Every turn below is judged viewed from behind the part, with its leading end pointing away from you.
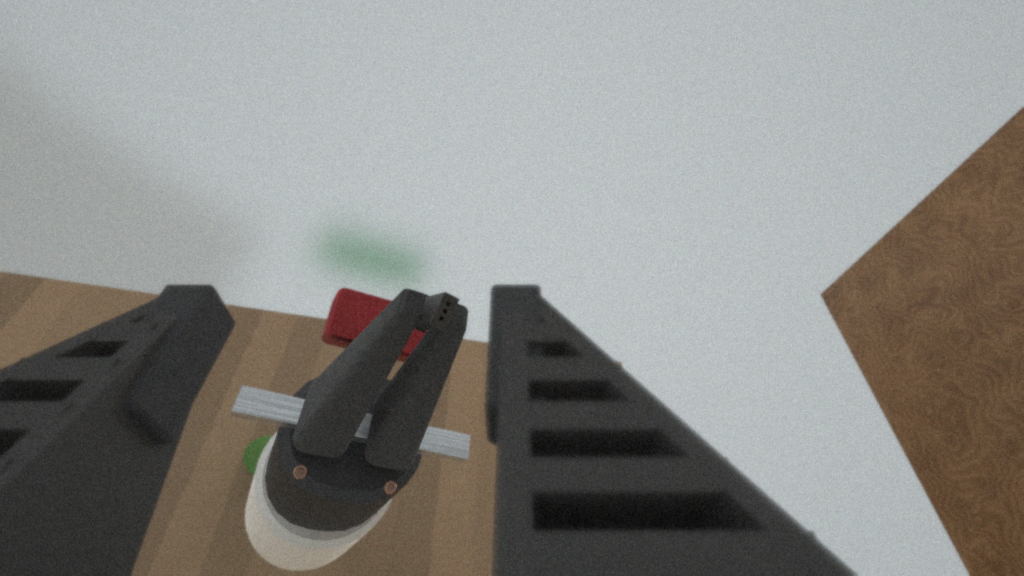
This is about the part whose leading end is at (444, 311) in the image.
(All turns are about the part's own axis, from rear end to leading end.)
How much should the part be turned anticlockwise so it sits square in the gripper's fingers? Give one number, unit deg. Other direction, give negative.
-9.2
